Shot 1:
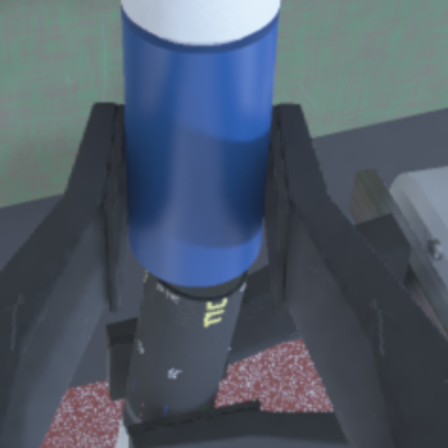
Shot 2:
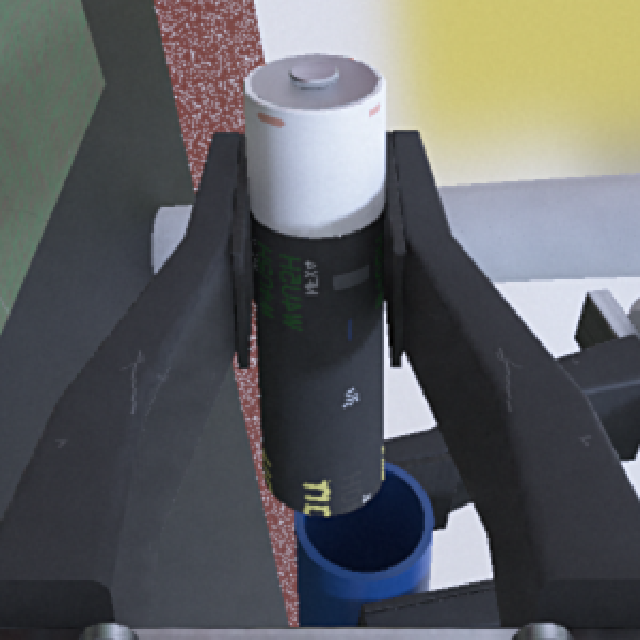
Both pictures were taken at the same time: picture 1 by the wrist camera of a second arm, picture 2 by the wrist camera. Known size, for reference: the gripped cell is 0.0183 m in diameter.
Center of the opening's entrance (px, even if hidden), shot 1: (195, 233)
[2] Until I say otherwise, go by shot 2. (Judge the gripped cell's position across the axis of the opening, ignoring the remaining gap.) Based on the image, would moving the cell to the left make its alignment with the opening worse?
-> Yes
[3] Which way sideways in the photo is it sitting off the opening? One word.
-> left
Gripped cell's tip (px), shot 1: (199, 260)
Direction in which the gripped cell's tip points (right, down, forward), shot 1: [0.13, -0.83, -0.54]
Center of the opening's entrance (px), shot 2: (363, 516)
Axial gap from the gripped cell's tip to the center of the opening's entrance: 14.4 mm
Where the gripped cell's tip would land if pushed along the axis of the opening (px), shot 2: (324, 531)
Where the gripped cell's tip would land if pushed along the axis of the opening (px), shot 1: (200, 204)
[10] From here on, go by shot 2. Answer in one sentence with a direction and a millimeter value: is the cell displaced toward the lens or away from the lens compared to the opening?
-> It is displaced 2.8 mm toward the lens.
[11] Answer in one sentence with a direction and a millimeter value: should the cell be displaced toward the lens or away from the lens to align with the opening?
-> It should be displaced 2.8 mm away from the lens.
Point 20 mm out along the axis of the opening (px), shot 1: (193, 311)
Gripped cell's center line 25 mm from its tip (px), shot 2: (320, 334)
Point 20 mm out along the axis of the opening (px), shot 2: (364, 430)
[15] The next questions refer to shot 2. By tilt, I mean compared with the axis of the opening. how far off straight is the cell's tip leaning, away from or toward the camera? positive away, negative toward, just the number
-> -8°
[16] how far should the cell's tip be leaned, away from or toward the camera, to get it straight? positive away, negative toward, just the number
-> +8°
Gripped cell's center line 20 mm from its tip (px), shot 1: (183, 332)
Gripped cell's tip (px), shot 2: (323, 470)
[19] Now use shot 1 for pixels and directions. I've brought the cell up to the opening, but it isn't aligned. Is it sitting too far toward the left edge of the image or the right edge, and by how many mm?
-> The right edge, 0.8 mm
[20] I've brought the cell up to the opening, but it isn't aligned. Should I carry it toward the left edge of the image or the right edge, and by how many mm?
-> The left edge, 0.8 mm
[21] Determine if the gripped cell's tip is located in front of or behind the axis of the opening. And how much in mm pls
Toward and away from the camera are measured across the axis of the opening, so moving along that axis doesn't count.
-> 6.8 mm behind
